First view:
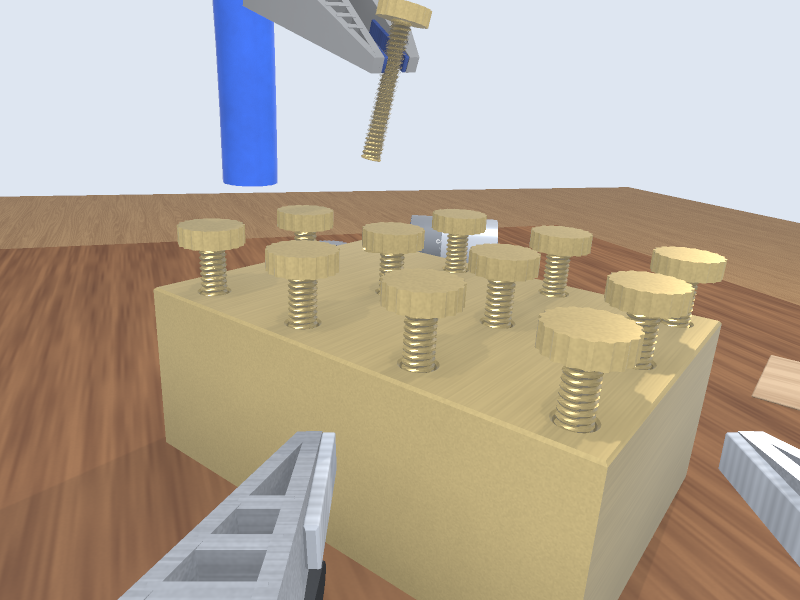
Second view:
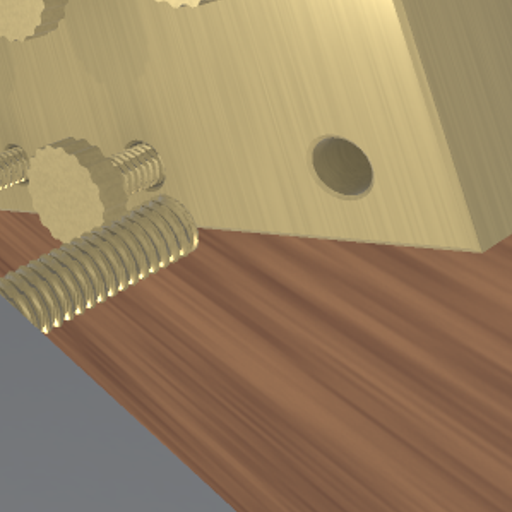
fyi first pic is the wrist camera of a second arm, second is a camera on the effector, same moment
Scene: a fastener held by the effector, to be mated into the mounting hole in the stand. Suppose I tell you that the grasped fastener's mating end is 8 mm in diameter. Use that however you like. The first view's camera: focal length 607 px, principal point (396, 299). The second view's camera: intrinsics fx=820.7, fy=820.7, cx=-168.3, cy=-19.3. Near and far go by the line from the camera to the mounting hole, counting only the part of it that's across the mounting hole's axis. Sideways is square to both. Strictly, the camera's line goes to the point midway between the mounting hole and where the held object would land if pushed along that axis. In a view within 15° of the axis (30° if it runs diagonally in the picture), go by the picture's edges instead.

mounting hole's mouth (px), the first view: (374, 249)
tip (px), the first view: (370, 159)
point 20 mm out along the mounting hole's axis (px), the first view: (376, 200)
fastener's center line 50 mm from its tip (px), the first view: (402, 18)
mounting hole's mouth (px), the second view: (338, 167)
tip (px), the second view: (176, 221)
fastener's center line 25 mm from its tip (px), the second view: (17, 308)
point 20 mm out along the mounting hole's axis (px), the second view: (253, 208)
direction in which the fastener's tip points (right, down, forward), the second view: [0.89, -0.31, 0.33]
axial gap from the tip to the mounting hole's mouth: 36 mm
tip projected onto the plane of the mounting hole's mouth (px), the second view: (339, 146)
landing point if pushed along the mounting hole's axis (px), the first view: (367, 250)
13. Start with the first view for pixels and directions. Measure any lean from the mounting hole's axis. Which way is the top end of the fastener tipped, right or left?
It's tipped right.
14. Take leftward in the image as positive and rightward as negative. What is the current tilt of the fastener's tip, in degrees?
11°
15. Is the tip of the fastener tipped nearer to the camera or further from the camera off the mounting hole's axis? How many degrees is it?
further, 1 deg
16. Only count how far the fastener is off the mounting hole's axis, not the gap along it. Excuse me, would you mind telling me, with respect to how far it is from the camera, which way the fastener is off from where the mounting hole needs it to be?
Too near the camera
